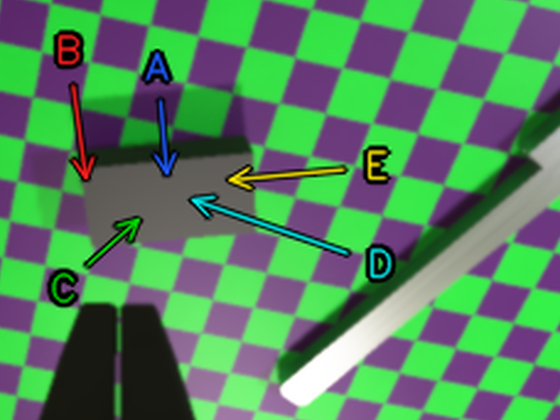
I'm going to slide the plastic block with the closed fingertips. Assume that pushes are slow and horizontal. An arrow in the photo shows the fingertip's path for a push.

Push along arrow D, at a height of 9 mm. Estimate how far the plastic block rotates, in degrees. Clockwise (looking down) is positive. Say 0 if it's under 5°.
0

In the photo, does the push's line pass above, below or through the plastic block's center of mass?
Through it

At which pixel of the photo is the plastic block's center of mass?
(168, 191)

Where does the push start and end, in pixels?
From (347, 253) to (193, 200)
